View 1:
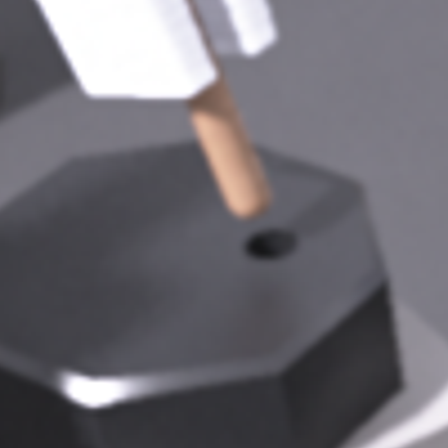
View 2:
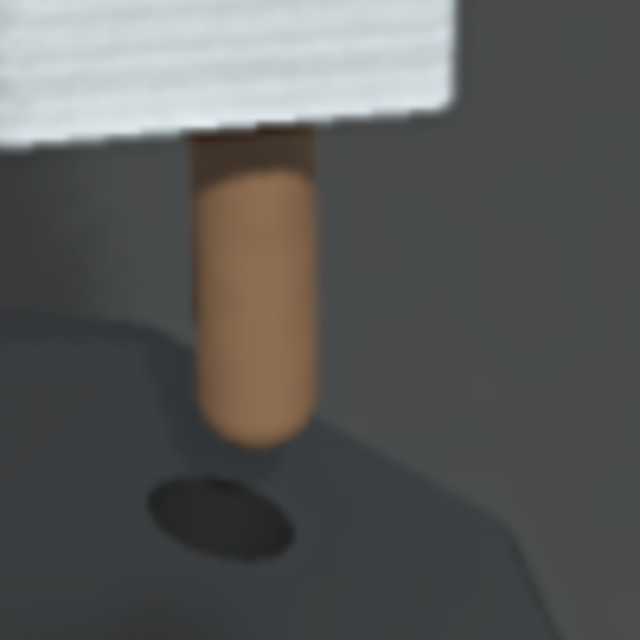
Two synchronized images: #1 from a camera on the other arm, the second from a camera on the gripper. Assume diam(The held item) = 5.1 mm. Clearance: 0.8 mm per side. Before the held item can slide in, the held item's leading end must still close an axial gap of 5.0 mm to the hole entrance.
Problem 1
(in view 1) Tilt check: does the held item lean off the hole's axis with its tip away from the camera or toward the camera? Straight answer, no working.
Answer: toward

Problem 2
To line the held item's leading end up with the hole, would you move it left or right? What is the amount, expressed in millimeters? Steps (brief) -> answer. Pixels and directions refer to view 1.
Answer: Tip at (256, 215), hole at (271, 244)
Gap along the axis ≈ 5.0 mm
Pushed straight in, it lands at (264, 250)
Its miss has a component of 8.0 px left
Scale that way ≈ 8.31 px/mm
Offset = 8.0 / 8.31 = 1.0 mm
So: right, 1.0 mm

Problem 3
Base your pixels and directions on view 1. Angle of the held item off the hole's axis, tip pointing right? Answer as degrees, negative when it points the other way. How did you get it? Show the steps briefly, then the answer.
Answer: Tip at (256, 215)
10 mm back along its center line: (224, 137)
If it were straight, that would be at (241, 141)
The difference has a component of 15.8 px left
At about 8.74 px/mm, that's 15.8 / 8.74 = 1.8 mm
Its tail end leans asin(1.8 / 10) = 10° that way, so its tip points right
So: 10

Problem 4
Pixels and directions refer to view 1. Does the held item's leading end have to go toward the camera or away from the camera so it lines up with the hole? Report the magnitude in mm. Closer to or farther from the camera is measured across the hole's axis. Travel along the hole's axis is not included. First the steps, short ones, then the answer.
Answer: View 1: tip at (256, 215), hole at (271, 244)
View 2: tip at (257, 440), hole at (221, 518)
Let g be the gap along the axis, d the offset away from view 1's camera, and s the offset to the right in view 1
s ≈ -1.0 mm
In view 1 it looks 3.6 mm out along the axis: 0.84 g + 0.55 d = 3.6
In view 2 it looks 0.5 mm across the axis (right is positive): -0.9 d + 0.43 s = 0.5
Solving: g = 5.0 mm, d = -1.0 mm
So: away, 1.0 mm
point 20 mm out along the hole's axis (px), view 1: (240, 95)
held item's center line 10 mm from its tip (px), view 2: (253, 233)
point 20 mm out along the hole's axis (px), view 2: (339, 111)
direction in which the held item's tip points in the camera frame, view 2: [0.03, 0.84, 0.54]
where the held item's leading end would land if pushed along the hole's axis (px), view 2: (228, 536)

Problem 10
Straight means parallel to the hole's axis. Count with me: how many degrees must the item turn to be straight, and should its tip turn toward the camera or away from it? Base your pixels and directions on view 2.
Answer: 5 degrees, toward the camera.

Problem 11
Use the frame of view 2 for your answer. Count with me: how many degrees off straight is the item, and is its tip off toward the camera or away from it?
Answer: 5 degrees, away from the camera.
